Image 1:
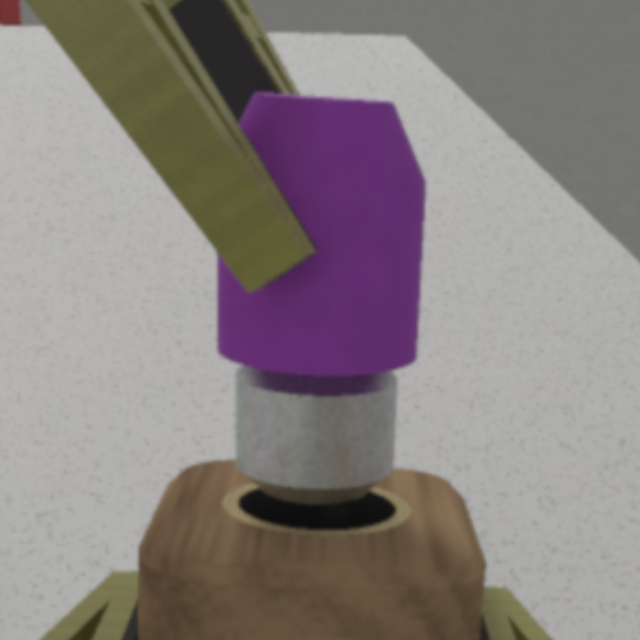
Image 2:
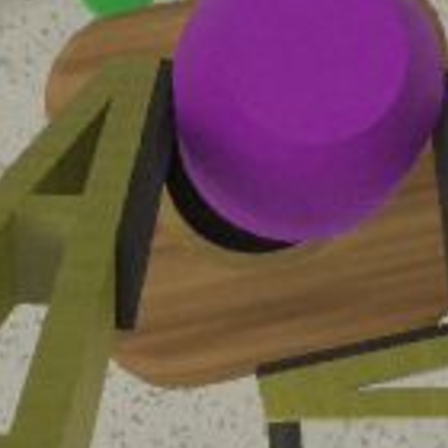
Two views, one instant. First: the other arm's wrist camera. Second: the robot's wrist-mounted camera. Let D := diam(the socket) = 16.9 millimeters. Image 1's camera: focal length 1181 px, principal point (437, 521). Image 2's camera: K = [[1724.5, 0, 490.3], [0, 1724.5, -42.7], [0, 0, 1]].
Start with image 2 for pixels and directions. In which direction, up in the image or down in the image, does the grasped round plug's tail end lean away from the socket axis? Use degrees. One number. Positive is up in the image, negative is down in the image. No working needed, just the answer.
-0.6
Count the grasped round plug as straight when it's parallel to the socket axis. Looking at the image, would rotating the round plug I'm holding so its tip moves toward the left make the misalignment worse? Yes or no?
Yes
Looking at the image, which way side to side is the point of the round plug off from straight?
Left
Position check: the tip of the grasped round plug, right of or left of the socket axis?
Right
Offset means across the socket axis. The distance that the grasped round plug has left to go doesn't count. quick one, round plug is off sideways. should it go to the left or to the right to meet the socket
to the left
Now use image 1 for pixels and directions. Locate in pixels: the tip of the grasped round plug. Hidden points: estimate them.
(314, 485)
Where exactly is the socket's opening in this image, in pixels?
(317, 505)
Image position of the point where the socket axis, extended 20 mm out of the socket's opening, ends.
(326, 317)
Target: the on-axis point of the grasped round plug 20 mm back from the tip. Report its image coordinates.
(319, 290)
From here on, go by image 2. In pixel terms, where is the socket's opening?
(257, 161)
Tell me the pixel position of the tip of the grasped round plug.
(291, 152)
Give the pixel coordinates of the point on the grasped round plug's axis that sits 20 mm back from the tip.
(302, 105)
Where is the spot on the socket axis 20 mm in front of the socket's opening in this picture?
(252, 113)
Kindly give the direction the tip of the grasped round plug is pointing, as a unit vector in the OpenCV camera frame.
[-0.15, 0.29, 0.94]
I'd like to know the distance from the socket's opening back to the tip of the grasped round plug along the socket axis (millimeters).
3
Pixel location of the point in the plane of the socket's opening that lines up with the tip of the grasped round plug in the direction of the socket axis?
(291, 159)
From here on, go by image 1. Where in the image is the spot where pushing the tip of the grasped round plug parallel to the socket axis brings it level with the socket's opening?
(313, 514)
